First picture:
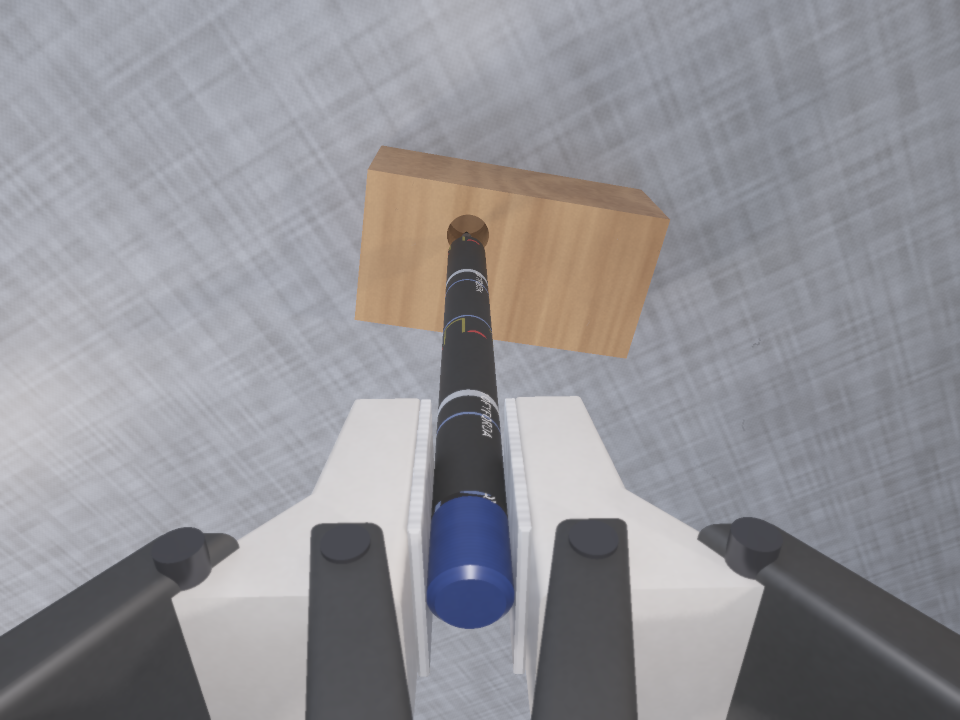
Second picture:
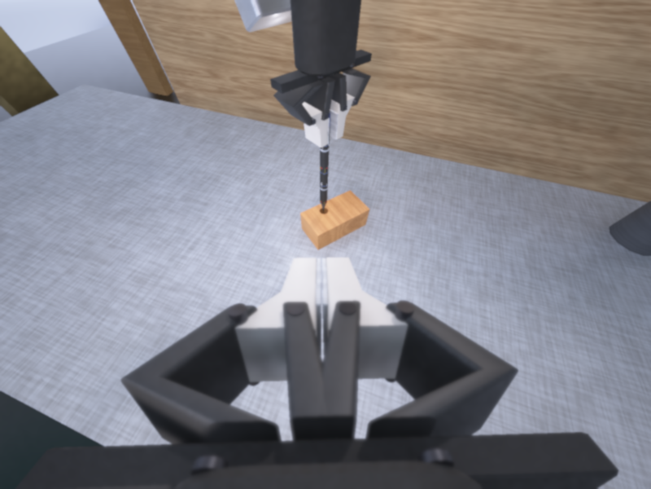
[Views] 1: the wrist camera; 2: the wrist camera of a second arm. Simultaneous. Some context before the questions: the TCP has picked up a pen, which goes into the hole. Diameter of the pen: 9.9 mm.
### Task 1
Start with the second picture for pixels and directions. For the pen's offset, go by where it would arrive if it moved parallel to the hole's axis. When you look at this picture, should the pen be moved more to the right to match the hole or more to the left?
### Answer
right
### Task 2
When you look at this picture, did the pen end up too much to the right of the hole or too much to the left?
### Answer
left
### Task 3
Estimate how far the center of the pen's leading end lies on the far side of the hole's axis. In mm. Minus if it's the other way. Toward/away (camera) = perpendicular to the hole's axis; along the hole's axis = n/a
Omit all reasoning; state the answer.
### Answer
0.2
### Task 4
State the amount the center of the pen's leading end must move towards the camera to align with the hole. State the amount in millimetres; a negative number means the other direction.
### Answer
0.2
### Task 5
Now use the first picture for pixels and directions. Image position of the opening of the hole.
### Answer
(467,235)
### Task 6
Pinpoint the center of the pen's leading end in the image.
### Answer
(466,233)
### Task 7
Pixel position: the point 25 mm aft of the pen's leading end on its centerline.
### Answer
(466,263)
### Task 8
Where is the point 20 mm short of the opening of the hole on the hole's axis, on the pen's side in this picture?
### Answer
(468,259)
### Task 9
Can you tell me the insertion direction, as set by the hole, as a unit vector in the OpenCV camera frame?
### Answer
[-0.02, -0.48, 0.88]
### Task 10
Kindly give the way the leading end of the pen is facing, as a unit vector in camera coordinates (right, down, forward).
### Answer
[-0.02, -0.48, 0.88]
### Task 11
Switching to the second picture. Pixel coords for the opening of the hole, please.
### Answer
(323,210)
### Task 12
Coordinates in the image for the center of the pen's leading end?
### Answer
(323,210)
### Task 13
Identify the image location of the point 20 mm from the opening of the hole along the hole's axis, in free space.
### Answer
(324,200)
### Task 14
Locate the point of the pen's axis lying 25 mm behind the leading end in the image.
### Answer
(323,197)
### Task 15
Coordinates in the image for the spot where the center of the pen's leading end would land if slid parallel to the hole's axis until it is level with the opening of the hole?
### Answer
(323,210)
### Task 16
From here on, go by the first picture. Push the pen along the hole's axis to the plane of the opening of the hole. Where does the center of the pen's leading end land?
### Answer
(466,233)
